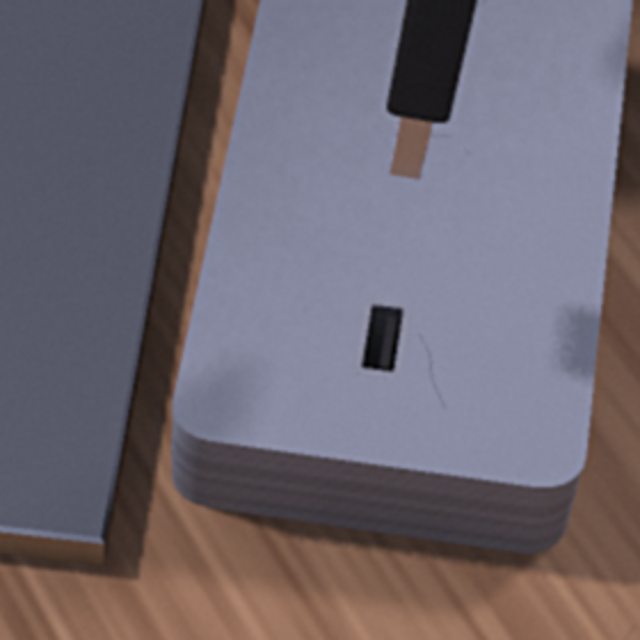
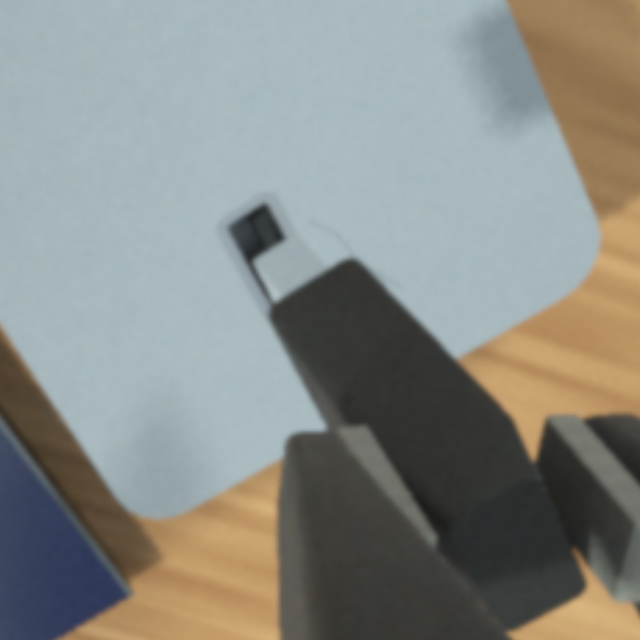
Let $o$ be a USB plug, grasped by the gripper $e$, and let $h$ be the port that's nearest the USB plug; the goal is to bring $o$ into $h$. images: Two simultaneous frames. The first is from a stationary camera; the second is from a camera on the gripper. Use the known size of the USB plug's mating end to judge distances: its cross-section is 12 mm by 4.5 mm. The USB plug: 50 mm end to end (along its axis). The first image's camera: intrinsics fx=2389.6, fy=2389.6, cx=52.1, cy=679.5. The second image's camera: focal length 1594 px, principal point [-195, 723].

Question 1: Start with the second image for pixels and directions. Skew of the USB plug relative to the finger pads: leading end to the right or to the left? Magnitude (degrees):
2° left
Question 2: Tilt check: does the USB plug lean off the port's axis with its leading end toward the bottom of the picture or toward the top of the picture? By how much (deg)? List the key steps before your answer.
Leading end at [301, 298]
30 mm back along its center line: [416, 435]
If it were straight, that would be at [398, 446]
The difference has a component of 11.1 px toward the top of the picture
At about 12.05 px/mm, that's 11.1 / 12.05 = 0.9 mm
Its tail end leans asin(0.9 / 30) = 2° that way, so its leading end points toward the bottom of the picture
Answer: 2° down
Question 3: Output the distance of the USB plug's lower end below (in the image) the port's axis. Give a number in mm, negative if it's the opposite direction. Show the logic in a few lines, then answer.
Leading end at [301, 298], port at [270, 258]
Gap along the axis ≈ 29.8 mm
Pushed straight in, it lands at [232, 191]
Its miss has a component of 68.0 px toward the top of the picture
Scale that way ≈ 9.18 px/mm
Offset = 68.0 / 9.18 = 7.4 mm
Answer: -7.4
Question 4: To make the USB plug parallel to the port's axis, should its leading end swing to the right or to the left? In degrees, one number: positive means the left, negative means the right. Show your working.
Leading end at [301, 298]
30 mm back along its center line: [416, 435]
If it were straight, that would be at [398, 446]
The difference has a component of 15.9 px to the right
At about 12.89 px/mm, that's 15.9 / 12.89 = 1.2 mm
Its tail end leans asin(1.2 / 30) = 2° that way, so its leading end points to the left
Answer: -2
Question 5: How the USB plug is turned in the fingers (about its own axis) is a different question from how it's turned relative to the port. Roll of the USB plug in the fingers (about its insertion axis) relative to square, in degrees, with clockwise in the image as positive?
-31°
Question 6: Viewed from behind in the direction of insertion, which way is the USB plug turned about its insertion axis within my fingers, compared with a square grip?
Anticlockwise
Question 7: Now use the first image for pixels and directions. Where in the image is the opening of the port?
[382, 338]
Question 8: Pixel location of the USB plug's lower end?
[409, 147]
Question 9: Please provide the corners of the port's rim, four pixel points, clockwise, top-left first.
[371, 304], [404, 308], [394, 372], [360, 368]
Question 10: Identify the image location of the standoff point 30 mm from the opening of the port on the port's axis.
[402, 194]
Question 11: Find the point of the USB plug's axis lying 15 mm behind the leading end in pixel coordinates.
[426, 66]
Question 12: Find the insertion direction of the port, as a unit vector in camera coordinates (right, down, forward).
[0.03, 0.53, 0.85]
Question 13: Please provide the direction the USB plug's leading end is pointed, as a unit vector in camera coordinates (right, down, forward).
[-0.02, 0.52, 0.85]
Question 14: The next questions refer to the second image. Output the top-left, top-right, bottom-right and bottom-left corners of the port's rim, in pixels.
[225, 226], [266, 200], [314, 290], [274, 314]
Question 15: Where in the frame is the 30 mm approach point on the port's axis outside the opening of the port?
[344, 373]
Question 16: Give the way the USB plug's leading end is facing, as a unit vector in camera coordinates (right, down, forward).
[-0.04, -0.57, 0.82]
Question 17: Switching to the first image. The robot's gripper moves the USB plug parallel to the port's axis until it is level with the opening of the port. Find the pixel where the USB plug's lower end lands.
[389, 291]
